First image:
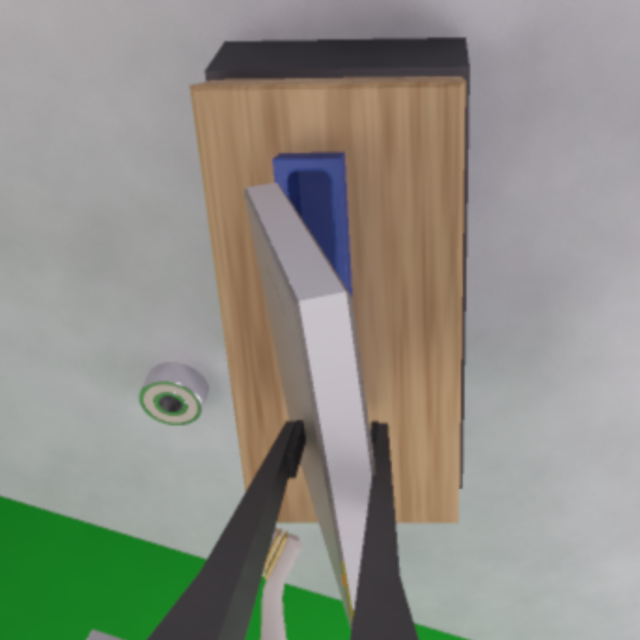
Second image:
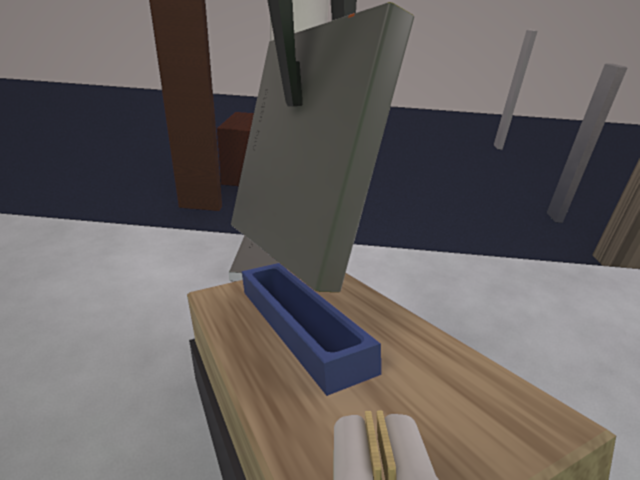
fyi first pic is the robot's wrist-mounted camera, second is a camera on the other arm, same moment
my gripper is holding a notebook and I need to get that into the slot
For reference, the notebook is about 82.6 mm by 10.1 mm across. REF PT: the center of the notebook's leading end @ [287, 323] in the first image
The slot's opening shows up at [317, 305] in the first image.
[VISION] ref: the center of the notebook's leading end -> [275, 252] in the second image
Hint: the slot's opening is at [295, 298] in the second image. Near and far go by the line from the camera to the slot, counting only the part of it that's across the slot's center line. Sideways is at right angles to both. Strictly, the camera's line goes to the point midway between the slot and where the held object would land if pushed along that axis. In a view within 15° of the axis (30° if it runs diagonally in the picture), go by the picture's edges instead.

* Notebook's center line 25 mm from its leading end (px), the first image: [301, 359]
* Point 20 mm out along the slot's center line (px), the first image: [308, 329]
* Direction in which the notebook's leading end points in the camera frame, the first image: [-0.30, -0.44, 0.85]
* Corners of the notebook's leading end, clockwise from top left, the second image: [229, 224], [249, 227], [342, 293], [315, 292]
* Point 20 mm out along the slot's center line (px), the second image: [291, 252]
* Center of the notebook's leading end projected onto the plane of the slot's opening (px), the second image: [280, 300]
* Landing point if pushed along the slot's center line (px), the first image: [298, 299]
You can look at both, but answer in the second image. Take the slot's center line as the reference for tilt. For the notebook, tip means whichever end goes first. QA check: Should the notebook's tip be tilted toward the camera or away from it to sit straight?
The tip should be tilted 4° away from the camera.
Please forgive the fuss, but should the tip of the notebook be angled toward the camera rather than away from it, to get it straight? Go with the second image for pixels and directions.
No
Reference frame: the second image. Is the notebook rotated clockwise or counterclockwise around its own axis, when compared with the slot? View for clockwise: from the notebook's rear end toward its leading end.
Counterclockwise
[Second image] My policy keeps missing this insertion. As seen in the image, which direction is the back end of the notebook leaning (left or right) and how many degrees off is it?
Right, 19 degrees
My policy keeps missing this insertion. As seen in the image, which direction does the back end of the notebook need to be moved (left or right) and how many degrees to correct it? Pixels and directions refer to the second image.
Left, 19 degrees
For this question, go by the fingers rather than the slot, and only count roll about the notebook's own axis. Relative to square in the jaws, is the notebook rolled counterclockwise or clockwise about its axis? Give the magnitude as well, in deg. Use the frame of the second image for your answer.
Counterclockwise, 5 degrees
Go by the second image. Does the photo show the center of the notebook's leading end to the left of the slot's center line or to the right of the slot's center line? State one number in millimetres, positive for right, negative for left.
-6.3
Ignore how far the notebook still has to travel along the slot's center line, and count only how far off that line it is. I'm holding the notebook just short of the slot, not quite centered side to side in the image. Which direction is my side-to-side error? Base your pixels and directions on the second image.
Leftward.
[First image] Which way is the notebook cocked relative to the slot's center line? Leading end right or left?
Left
